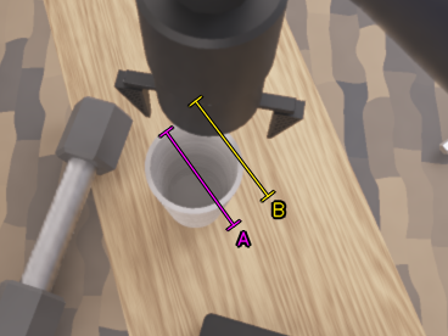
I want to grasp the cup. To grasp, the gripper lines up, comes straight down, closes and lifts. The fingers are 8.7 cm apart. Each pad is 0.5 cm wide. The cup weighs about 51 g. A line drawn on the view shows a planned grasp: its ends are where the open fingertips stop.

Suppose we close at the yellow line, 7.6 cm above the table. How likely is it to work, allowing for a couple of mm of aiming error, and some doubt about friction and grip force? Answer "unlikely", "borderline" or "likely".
unlikely
